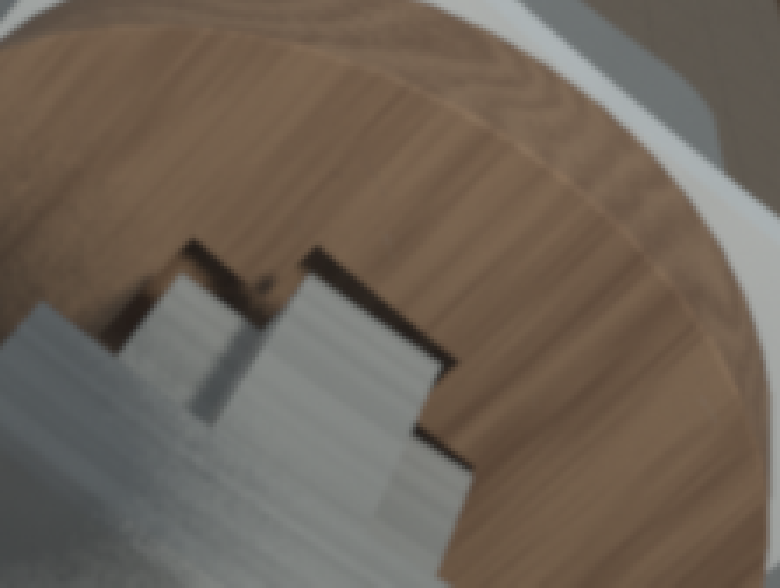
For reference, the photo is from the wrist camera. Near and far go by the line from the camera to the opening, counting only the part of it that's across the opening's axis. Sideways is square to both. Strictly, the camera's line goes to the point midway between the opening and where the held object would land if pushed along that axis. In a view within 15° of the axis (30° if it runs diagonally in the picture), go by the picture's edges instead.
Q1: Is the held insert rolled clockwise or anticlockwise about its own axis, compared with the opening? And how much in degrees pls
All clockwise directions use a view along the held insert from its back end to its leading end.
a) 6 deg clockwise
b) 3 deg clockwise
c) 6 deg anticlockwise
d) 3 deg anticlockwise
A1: c

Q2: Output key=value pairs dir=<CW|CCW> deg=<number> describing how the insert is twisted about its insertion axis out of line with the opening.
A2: dir=CCW deg=6

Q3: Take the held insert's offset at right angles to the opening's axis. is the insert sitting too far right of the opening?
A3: yes

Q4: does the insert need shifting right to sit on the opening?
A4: no

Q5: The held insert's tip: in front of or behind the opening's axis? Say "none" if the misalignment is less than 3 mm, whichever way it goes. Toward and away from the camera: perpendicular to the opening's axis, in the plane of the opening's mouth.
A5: in front

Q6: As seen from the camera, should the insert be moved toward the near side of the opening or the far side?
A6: far

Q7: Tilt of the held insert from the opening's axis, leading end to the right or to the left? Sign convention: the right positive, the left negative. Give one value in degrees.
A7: 1

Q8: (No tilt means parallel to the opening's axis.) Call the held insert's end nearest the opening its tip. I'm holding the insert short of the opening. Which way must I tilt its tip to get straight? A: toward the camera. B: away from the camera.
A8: B

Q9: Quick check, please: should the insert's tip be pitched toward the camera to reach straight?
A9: No

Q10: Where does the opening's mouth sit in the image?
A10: (282, 405)

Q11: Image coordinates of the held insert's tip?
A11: (294, 413)

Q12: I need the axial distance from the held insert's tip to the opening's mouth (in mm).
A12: 9.3

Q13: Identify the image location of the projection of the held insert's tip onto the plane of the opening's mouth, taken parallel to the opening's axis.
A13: (320, 364)

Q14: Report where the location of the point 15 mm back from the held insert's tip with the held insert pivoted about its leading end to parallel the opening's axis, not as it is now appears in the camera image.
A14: (247, 503)
